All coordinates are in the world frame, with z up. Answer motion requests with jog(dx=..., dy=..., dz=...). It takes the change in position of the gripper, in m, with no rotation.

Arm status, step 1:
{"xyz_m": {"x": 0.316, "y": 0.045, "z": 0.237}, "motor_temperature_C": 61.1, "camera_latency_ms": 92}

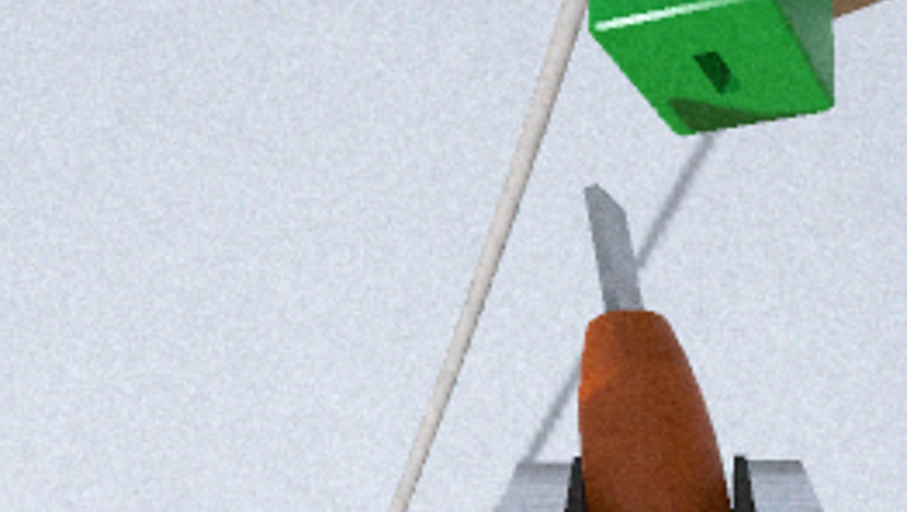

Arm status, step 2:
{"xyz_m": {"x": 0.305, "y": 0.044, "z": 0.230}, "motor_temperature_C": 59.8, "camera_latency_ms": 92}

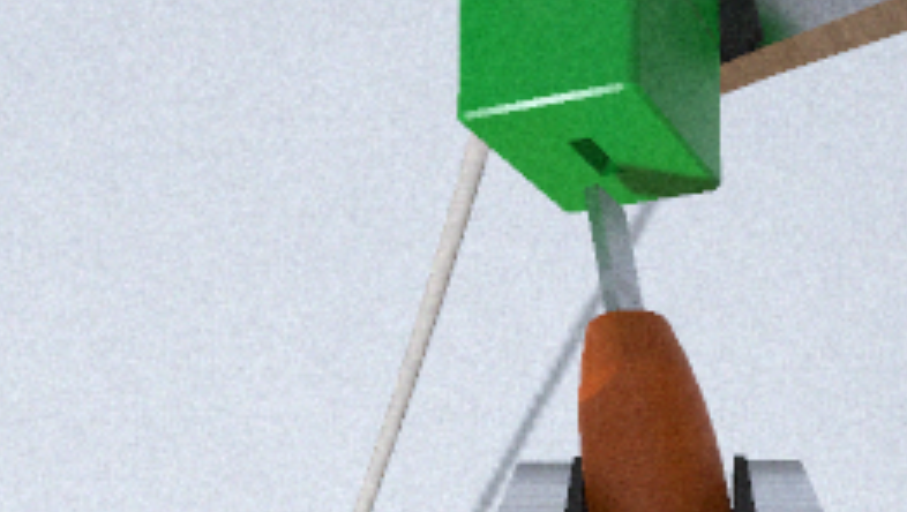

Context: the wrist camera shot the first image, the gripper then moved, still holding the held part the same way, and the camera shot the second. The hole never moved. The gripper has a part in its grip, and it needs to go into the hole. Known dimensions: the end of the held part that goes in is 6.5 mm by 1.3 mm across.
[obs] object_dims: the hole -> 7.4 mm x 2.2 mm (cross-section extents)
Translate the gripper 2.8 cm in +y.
jog(dx=0.000, dy=0.028, dz=0.000)
